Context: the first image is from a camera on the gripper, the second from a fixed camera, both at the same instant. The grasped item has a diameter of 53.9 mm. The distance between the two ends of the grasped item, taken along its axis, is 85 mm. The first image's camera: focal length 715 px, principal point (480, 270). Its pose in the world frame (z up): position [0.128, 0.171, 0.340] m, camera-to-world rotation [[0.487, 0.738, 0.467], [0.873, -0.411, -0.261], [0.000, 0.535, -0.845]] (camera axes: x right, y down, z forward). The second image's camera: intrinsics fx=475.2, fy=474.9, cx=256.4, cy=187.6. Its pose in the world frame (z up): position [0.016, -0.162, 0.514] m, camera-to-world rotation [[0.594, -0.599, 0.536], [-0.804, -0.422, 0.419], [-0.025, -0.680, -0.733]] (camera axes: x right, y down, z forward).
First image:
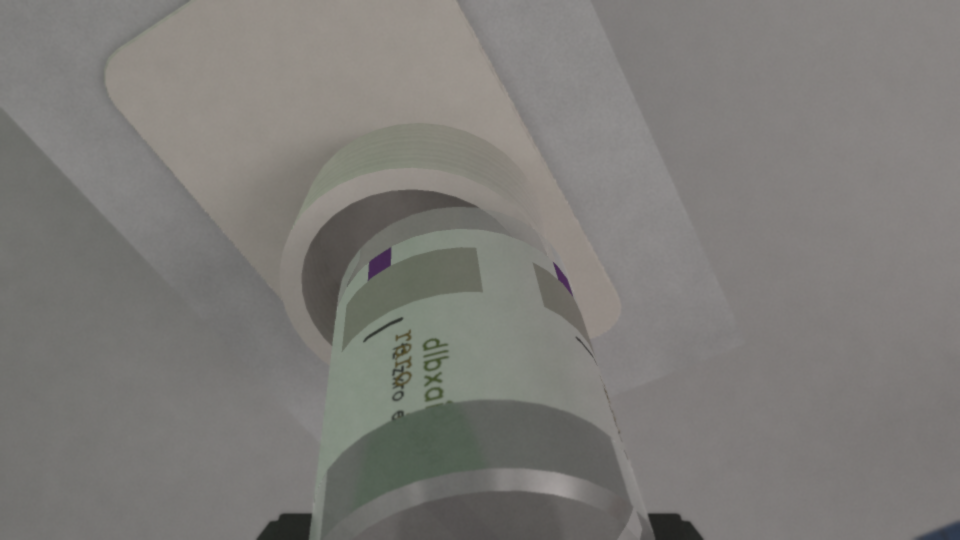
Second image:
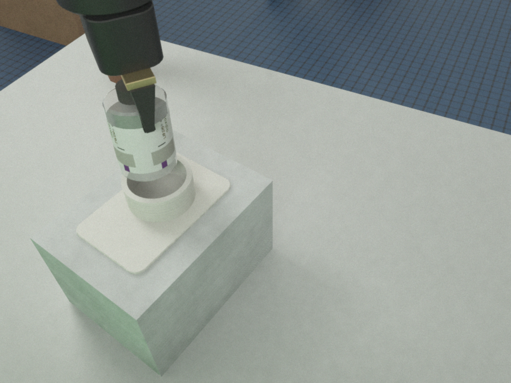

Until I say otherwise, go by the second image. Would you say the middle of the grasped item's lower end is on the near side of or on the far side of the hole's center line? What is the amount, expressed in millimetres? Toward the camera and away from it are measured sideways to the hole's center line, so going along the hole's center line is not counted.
9.5 mm to the far side
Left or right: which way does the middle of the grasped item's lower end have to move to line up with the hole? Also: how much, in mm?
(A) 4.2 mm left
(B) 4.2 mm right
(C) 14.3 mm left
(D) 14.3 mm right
B
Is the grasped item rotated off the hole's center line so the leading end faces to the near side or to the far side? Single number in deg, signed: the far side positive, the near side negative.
-5
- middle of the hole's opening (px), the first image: (416, 293)
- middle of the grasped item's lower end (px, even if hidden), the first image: (455, 302)
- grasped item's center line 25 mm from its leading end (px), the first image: (463, 376)
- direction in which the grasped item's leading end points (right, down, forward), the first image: [-0.09, -0.57, 0.82]
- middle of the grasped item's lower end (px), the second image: (149, 164)
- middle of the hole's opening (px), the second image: (156, 176)
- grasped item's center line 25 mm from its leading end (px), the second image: (144, 143)
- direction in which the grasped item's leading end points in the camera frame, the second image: [0.02, 0.75, 0.66]
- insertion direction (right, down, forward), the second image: [0.02, 0.68, 0.73]
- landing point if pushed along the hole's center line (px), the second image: (150, 170)
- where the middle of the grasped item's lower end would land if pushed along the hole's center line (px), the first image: (456, 282)
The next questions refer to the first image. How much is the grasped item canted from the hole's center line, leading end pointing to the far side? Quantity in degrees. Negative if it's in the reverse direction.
-2
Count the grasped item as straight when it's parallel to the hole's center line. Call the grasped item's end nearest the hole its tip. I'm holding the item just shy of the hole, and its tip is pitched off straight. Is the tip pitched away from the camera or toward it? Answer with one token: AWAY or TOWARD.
TOWARD
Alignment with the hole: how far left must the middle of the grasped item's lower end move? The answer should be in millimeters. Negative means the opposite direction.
9.5
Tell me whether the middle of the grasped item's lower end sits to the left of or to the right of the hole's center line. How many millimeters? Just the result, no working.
9.5 mm right
